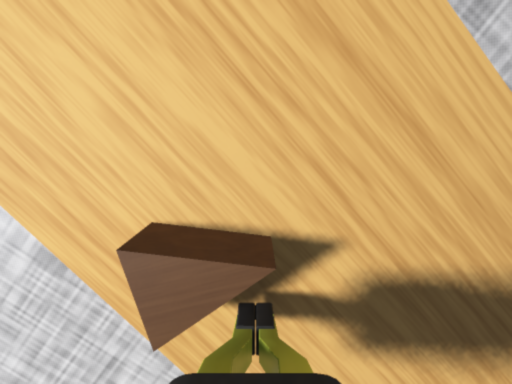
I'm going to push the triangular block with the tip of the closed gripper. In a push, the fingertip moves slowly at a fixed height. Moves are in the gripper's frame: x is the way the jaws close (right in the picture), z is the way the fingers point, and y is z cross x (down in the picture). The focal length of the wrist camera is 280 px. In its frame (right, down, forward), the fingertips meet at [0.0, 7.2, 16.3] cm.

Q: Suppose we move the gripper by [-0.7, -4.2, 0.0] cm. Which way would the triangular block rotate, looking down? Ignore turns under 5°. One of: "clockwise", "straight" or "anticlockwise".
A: anticlockwise
